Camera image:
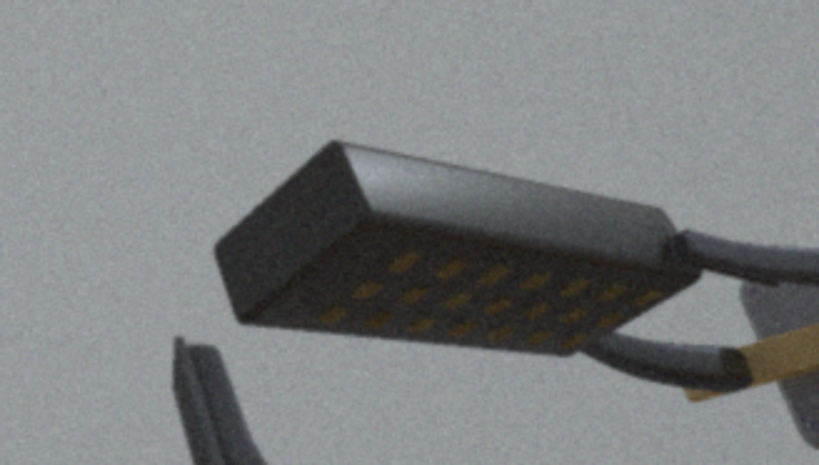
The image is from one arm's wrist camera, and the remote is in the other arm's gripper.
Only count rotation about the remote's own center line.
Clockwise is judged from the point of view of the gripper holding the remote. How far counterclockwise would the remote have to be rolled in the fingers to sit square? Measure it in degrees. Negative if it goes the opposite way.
10

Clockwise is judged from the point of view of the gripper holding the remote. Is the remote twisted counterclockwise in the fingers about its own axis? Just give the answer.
no
